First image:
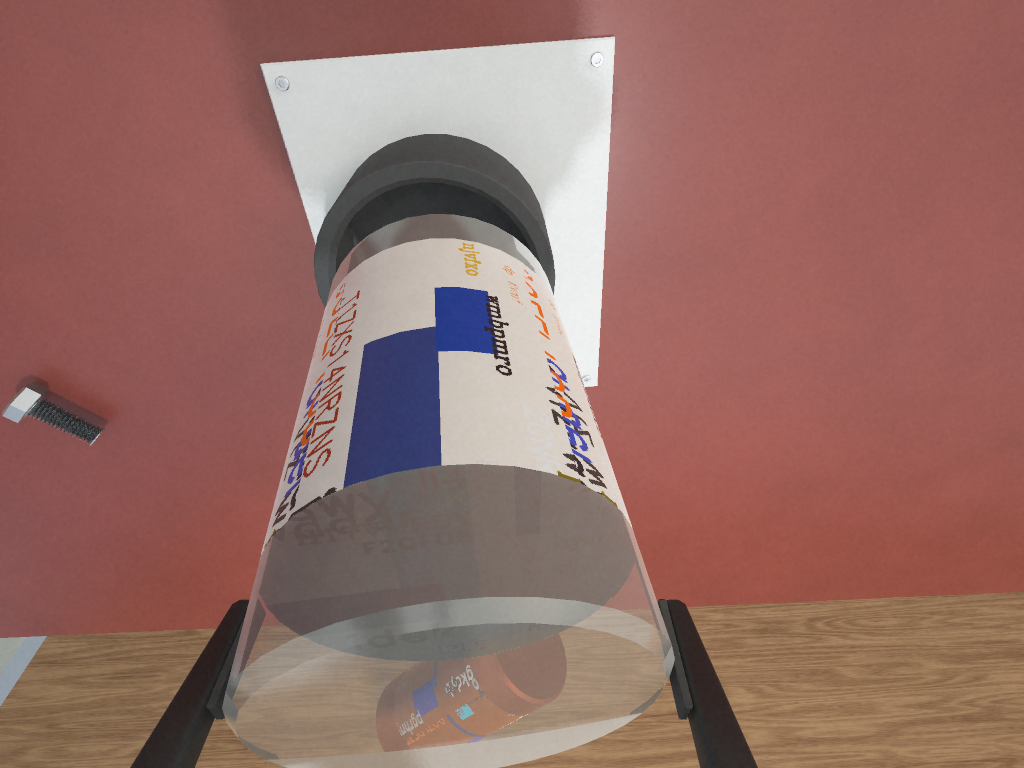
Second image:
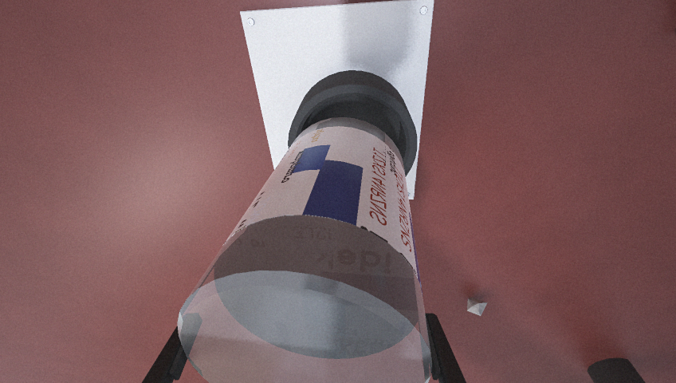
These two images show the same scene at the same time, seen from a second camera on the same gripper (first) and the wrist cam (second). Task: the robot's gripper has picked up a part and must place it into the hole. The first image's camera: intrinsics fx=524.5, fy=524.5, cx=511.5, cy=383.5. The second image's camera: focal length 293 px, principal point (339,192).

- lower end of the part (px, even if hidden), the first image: (444,316)
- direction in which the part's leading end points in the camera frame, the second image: [0.12, -0.52, 0.85]
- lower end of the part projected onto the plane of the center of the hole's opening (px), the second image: (345,153)
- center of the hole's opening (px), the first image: (436,285)
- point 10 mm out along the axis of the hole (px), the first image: (434,300)
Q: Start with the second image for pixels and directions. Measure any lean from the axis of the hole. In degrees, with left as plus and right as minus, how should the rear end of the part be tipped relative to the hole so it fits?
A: -5°
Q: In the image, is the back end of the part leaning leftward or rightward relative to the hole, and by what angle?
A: Leftward, 5°
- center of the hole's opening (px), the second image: (352,150)
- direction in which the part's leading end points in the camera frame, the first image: [-0.12, -0.66, 0.74]
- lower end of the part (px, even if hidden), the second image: (344,173)
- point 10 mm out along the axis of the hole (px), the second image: (351,158)
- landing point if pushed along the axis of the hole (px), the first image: (448,279)
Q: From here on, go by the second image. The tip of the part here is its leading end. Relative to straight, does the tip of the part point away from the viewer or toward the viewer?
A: away
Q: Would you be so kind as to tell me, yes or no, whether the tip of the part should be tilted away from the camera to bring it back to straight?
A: No
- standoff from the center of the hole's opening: 23.6 mm
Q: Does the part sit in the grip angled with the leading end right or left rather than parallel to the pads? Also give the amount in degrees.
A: 7 degrees right
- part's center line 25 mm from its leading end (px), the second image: (338,198)
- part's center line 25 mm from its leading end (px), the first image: (446,371)
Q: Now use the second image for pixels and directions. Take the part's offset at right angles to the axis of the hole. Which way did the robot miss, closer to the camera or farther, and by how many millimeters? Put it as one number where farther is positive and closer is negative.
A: +2.2 mm
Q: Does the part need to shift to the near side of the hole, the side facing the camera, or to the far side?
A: near
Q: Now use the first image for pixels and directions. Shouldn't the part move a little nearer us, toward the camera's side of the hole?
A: No
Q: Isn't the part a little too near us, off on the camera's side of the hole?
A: Yes
